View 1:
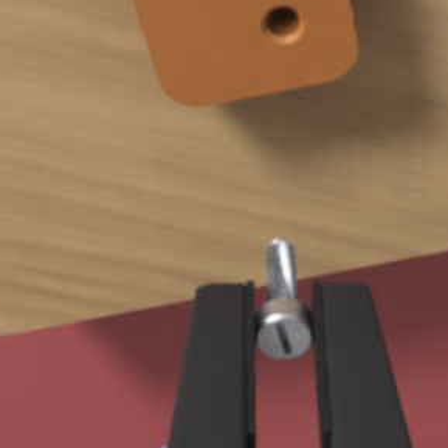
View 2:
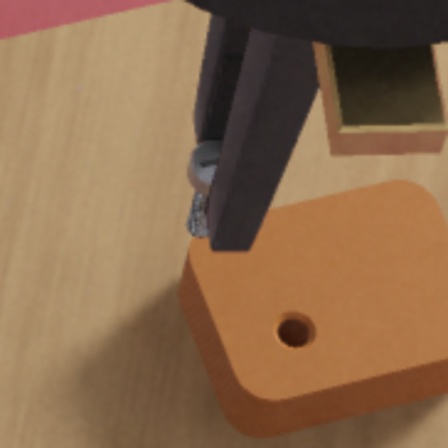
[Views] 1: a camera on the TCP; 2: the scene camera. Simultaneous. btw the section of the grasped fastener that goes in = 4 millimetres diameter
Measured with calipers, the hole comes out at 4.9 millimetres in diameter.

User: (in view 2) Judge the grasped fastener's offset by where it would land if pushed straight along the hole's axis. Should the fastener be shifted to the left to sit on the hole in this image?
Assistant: No

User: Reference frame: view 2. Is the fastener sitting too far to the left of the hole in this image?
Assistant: Yes

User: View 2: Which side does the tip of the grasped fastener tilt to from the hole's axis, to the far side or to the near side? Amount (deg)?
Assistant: 0°
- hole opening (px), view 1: x=283, y=24
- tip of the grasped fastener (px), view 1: x=280, y=250
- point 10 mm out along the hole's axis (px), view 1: x=285, y=58
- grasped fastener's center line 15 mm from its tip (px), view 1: x=283, y=321
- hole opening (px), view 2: x=294, y=330
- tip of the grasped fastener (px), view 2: x=199, y=226
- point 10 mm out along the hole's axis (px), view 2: x=305, y=299
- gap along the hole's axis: 30.9 mm
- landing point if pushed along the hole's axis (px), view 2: x=171, y=328
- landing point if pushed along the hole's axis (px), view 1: x=275, y=129
